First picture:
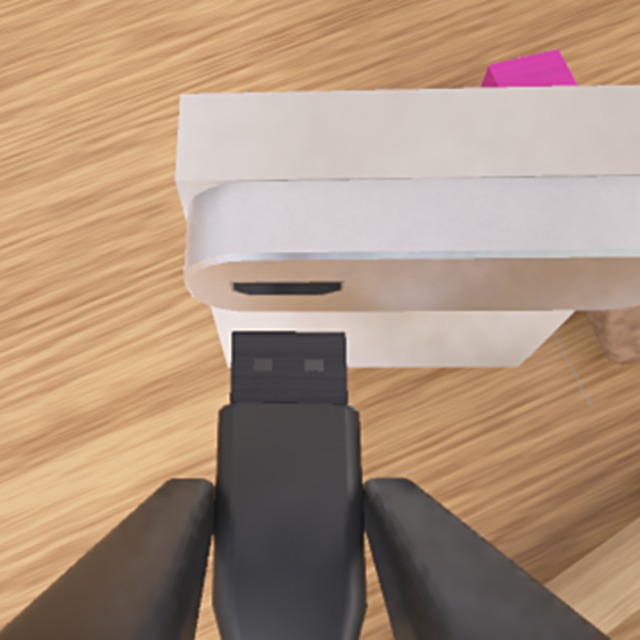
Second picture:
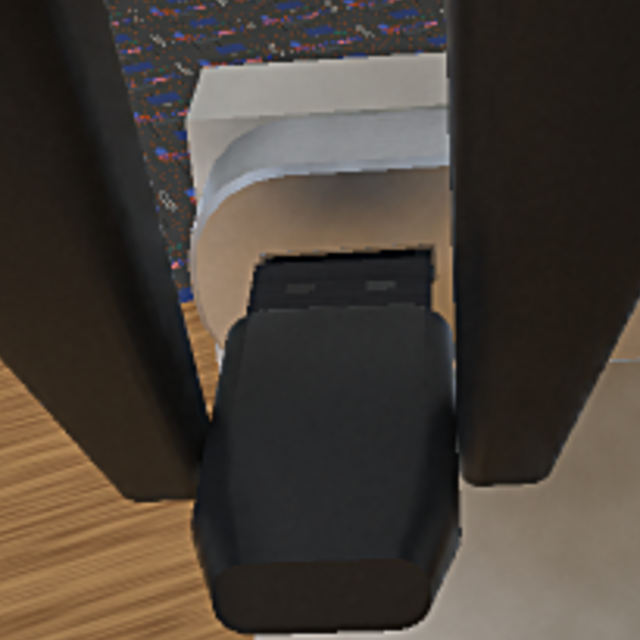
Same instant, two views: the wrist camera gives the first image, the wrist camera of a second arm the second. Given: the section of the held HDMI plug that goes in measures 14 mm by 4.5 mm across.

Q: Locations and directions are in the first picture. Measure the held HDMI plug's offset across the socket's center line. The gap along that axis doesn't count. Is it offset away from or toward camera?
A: Toward
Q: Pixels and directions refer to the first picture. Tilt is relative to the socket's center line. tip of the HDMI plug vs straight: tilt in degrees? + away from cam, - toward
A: -2°
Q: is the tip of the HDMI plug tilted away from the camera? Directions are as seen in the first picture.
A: no
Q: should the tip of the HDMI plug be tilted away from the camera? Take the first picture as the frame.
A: yes
